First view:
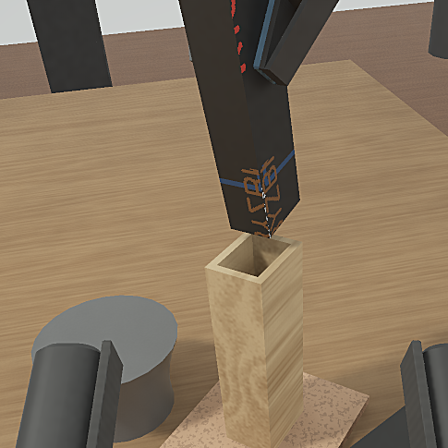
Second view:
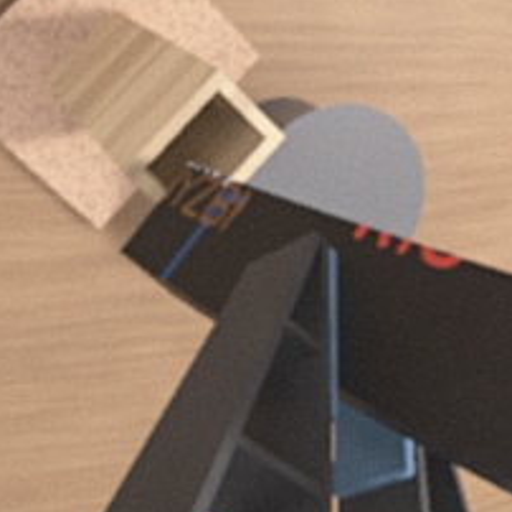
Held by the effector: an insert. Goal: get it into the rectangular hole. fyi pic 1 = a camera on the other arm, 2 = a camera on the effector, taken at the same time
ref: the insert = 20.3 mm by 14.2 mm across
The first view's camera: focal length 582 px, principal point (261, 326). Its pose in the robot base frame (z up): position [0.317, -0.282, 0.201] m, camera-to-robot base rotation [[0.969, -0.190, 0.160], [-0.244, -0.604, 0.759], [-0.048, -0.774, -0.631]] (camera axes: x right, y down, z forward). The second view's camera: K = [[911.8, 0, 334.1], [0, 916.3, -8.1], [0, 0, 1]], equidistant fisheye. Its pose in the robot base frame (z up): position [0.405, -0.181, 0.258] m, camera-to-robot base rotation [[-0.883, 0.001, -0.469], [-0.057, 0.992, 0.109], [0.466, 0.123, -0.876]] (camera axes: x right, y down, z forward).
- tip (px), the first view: (265, 214)
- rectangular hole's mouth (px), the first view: (254, 254)
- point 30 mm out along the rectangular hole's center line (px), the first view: (248, 161)
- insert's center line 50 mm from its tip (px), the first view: (239, 56)
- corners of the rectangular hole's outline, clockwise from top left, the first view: (216, 265), (251, 233), (291, 243), (257, 277)
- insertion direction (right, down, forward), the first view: [0.05, 0.77, 0.63]
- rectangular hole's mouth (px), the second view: (205, 154)
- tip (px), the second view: (180, 230)
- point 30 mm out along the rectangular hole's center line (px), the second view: (271, 207)
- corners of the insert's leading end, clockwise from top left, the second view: (188, 162), (239, 209), (173, 295), (119, 251)
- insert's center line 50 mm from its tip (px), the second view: (343, 311)
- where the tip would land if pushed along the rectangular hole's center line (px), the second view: (169, 218)
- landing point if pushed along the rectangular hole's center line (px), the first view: (266, 232)

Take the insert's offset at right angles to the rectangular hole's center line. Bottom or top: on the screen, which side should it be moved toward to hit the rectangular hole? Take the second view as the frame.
top

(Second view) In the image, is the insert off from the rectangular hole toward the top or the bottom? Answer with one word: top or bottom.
bottom

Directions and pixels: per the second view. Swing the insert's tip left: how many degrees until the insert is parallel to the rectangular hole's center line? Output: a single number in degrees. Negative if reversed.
-7.8

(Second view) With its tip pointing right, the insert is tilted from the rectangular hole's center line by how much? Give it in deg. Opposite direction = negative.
-7.8

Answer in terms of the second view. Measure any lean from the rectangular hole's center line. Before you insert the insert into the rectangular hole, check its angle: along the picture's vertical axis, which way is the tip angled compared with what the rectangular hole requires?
Down

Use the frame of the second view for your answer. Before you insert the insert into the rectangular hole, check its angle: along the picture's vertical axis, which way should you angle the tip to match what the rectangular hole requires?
Up

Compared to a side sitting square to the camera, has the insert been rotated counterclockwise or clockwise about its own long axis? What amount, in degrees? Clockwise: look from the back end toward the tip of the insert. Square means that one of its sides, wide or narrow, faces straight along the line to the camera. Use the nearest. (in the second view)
clockwise, 12.1°

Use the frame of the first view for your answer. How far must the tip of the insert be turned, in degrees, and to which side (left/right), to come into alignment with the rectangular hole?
5.7 degrees, left

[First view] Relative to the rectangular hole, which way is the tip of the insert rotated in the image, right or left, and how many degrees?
Right, 5.7 degrees
